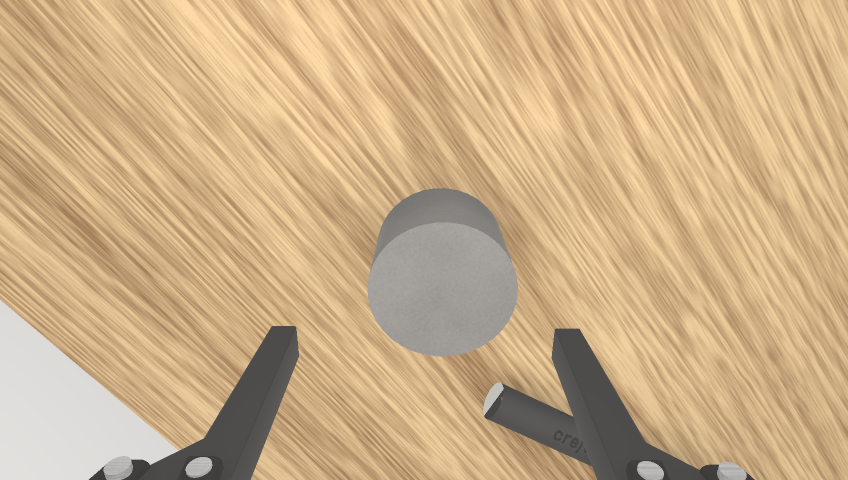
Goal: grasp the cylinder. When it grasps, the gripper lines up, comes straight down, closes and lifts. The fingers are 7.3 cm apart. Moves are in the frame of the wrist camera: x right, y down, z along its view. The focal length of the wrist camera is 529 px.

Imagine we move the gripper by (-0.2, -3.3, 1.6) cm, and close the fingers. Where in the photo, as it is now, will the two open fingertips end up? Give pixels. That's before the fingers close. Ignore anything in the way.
(301, 227) and (533, 229)

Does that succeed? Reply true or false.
false

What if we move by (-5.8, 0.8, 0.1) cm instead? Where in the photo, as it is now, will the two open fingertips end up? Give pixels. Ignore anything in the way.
(97, 370) and (351, 372)

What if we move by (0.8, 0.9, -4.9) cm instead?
(279, 436) and (655, 440)

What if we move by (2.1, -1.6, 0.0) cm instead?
(370, 286) and (625, 288)

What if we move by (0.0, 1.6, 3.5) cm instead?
(321, 366) and (528, 368)
